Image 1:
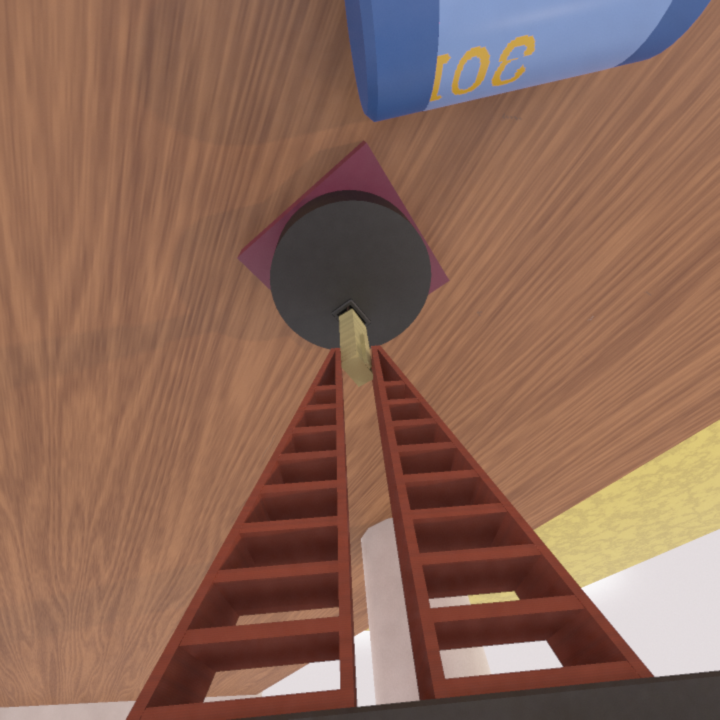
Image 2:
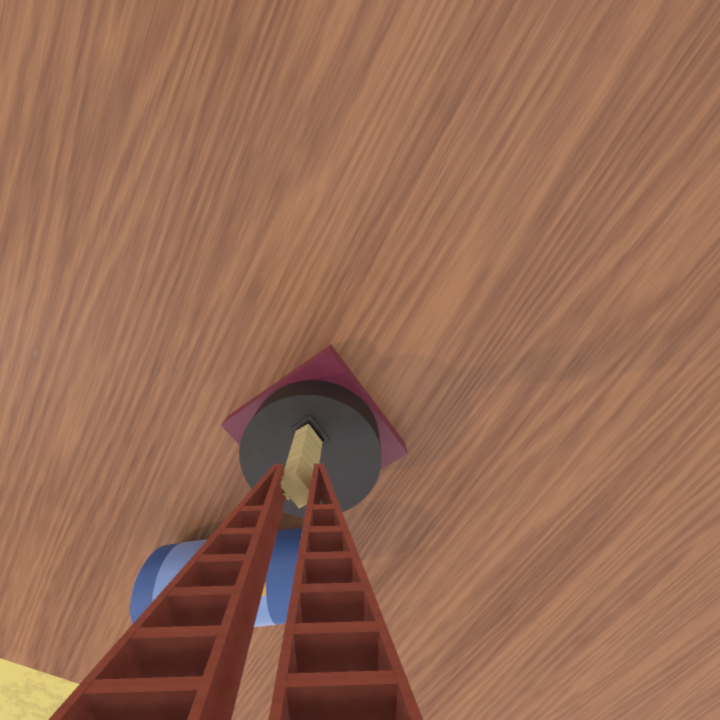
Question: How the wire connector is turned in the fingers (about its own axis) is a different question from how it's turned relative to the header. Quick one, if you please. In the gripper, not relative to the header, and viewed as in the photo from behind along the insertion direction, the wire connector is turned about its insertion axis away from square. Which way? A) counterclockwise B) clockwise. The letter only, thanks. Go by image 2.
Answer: A
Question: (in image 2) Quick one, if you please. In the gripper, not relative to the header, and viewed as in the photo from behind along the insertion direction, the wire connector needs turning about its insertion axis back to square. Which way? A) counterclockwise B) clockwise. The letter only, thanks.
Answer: B
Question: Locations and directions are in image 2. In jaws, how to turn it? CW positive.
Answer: +31°
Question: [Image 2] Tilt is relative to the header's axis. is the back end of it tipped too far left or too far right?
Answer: right
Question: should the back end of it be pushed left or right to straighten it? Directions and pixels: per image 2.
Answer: left
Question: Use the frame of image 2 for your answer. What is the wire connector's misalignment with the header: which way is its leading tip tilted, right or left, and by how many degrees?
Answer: Left, 2 degrees
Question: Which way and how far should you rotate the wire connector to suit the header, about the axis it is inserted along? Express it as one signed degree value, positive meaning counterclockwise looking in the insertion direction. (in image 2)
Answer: +4°
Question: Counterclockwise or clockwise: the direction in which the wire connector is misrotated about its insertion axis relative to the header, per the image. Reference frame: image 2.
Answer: clockwise
